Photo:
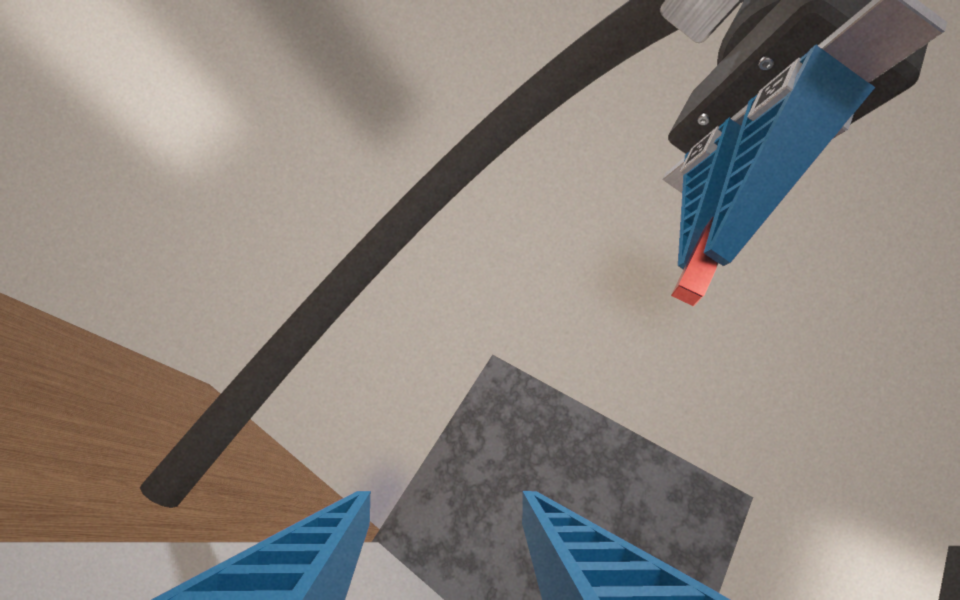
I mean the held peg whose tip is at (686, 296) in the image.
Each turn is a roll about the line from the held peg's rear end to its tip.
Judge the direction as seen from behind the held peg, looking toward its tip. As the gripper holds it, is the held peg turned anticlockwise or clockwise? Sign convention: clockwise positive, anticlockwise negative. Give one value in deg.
19
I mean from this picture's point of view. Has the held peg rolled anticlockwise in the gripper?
yes
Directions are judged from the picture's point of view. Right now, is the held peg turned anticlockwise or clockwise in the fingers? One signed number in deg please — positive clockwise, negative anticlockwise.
-19
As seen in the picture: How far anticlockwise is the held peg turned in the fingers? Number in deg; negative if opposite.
19
